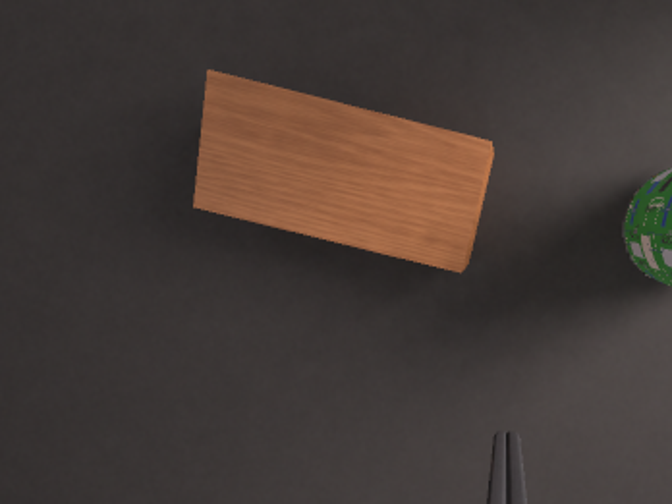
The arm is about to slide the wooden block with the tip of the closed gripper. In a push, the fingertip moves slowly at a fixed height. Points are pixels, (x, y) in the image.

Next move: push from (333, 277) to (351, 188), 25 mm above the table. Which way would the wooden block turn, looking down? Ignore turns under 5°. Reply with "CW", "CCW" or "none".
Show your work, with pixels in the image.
In the image, it goes mostly up.
The center of mass is at (355, 178).
The push's line passes through the center of mass.
Pushing up, through the center of mass, slides it with almost no turn.
Answer: none
